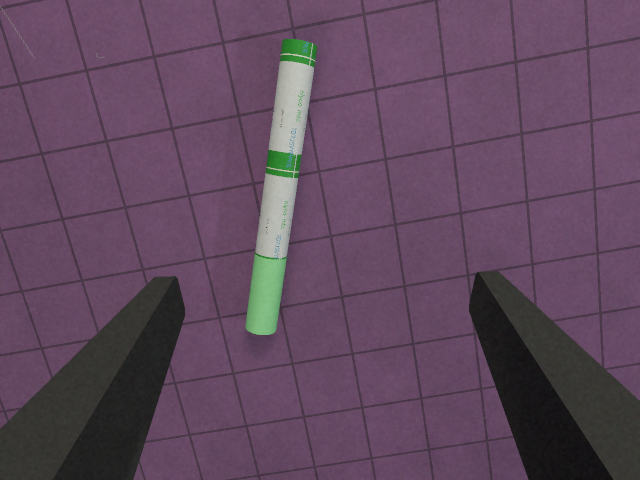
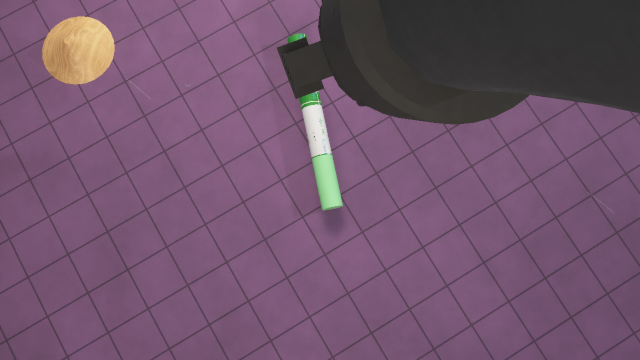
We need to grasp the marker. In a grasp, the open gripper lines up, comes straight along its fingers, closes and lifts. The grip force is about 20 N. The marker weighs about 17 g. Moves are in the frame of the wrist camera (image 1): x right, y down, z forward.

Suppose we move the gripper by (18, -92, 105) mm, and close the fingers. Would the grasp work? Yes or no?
No
